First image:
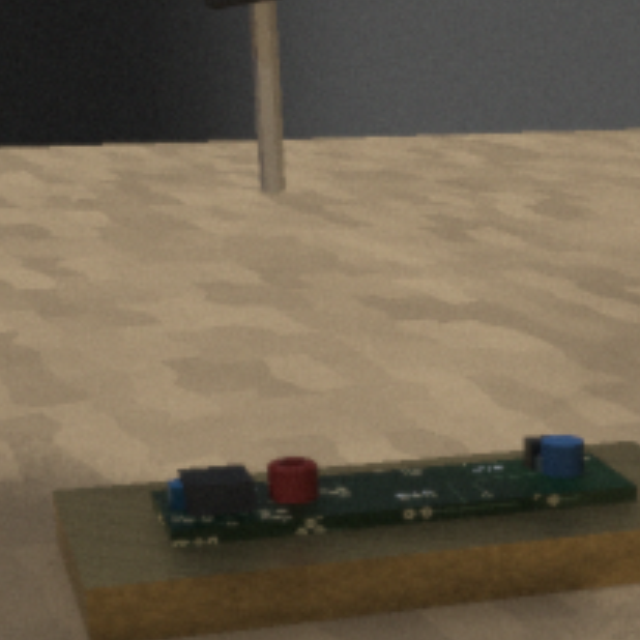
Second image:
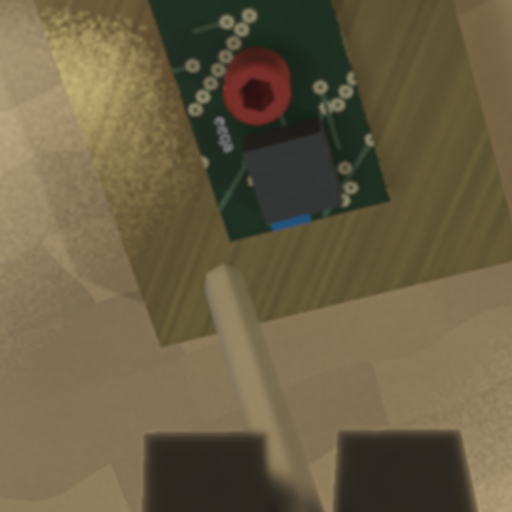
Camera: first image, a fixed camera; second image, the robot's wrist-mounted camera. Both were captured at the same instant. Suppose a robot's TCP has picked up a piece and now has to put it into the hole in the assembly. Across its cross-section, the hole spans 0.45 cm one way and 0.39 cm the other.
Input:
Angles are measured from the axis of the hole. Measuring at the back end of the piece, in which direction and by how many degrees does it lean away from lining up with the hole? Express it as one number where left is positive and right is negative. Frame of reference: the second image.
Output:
-11°
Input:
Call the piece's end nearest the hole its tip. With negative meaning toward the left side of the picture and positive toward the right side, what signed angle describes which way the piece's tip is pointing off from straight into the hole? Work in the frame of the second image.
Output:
-11°
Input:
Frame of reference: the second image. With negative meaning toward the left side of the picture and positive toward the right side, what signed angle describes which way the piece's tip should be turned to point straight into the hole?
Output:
+11°
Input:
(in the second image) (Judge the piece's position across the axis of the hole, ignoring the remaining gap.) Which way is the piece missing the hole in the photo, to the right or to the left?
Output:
It's missing it to the left.
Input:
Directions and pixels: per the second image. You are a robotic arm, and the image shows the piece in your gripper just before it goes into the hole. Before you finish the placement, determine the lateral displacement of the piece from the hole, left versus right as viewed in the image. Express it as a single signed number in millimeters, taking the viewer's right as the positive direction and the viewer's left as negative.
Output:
-2.6 mm
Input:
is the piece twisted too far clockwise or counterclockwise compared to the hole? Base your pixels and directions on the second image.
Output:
clockwise
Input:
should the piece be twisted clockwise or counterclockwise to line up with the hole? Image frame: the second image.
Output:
counterclockwise
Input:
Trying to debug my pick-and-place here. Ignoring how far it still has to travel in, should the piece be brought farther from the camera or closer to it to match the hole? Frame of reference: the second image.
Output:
Closer
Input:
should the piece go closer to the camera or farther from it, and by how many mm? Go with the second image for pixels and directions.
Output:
closer to the camera, 1.2 mm
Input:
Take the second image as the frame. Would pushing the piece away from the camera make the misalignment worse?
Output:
Yes
